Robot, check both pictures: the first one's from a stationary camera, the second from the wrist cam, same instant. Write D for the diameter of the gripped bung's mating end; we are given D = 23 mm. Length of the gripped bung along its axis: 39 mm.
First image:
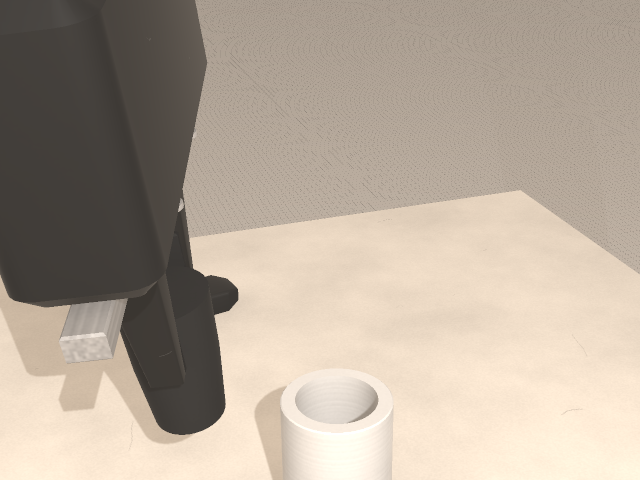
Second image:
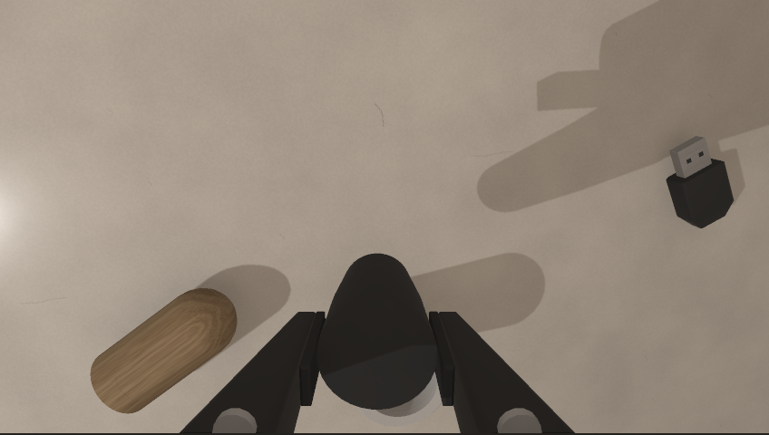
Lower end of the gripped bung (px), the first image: [190, 409]
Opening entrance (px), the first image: [336, 398]
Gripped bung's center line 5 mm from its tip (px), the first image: [186, 395]
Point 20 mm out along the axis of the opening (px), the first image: [336, 337]
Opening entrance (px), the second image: [402, 387]
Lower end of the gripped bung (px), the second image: [377, 285]
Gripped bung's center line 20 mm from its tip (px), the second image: [377, 315]
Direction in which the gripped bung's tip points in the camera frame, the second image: [0.00, -0.20, 0.98]
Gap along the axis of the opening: 4.1 mm
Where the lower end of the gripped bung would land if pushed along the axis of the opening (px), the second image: [375, 279]
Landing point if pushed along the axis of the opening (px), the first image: [191, 421]

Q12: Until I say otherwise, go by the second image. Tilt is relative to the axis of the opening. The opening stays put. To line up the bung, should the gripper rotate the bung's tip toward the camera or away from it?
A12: Rotate the tip 8° toward the camera.

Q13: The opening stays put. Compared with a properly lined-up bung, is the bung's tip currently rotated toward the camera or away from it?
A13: The tip is rotated 8° away from the camera.

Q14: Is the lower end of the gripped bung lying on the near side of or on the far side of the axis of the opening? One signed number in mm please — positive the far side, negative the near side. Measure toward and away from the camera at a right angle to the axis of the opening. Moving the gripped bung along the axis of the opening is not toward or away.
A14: -40.9

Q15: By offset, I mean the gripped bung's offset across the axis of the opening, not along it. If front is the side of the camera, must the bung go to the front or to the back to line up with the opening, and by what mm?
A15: To the back, 40.9 mm.

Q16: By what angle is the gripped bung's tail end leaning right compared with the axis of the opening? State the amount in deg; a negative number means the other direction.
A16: -6

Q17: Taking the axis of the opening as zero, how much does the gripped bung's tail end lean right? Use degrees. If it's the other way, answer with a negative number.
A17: -6
